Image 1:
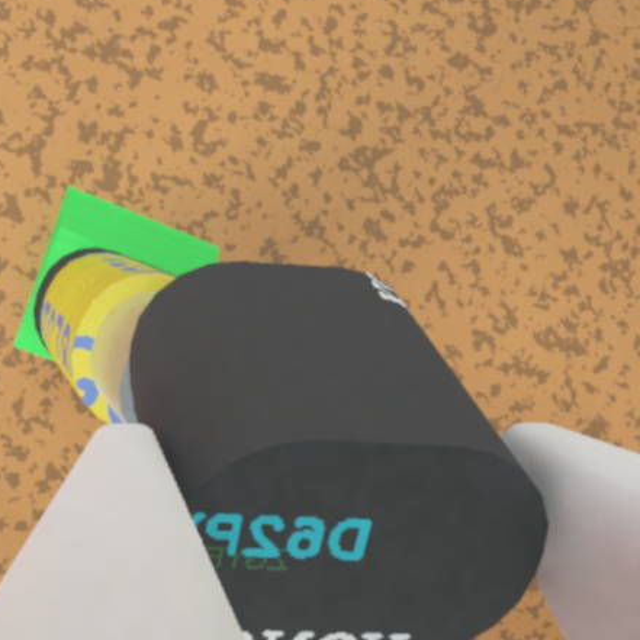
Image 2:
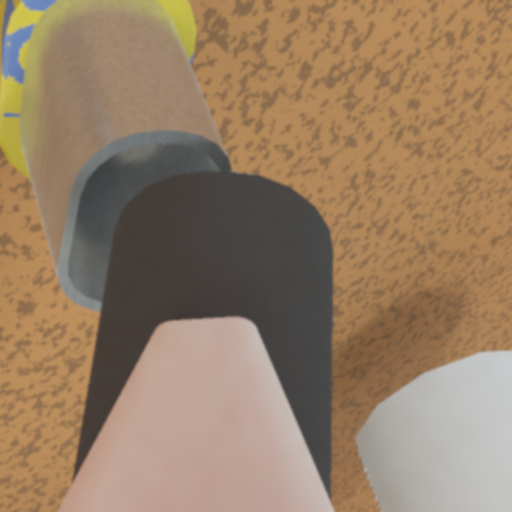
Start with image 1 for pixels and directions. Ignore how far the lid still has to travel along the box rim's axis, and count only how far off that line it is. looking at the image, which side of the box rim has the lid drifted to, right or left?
right

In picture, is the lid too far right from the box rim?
Yes

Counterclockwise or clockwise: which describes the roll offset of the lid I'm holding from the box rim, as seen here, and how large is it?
Counterclockwise, 18.5°.

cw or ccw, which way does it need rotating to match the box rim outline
cw

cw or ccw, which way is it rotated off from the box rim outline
ccw

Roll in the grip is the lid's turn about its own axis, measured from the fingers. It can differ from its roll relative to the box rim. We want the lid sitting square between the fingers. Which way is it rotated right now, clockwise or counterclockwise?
Right now it's rotated clockwise, by 2.7°.

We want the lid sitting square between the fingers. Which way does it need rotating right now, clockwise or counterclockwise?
It needs rotating counterclockwise, by 2.7°.

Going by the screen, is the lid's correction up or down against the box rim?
The correction is down on the screen.

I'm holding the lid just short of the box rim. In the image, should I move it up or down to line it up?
down

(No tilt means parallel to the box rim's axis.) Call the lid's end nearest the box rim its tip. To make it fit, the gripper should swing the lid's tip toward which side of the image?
Left

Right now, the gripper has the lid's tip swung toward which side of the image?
Right

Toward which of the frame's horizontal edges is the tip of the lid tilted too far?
Toward the top edge

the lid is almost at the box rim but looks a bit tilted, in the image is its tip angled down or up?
its tip is angled up.
